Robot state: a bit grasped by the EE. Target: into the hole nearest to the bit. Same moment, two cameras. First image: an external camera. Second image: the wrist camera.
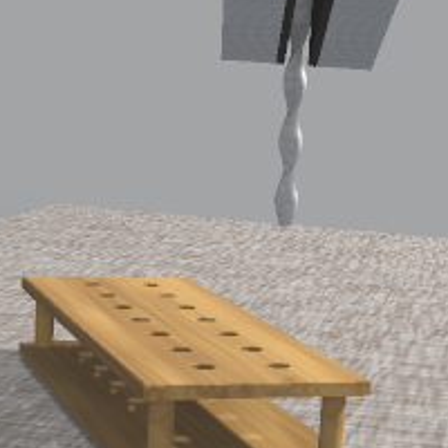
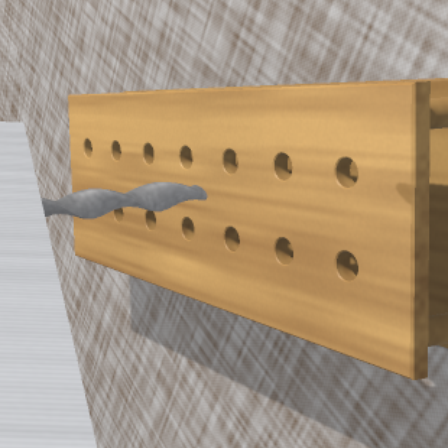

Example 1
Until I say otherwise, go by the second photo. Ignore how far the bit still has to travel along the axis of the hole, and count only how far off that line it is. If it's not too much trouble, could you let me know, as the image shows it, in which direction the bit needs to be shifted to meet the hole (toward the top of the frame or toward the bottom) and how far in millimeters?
Toward the top of the frame, 1 mm
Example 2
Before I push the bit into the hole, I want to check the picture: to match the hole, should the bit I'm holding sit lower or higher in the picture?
higher
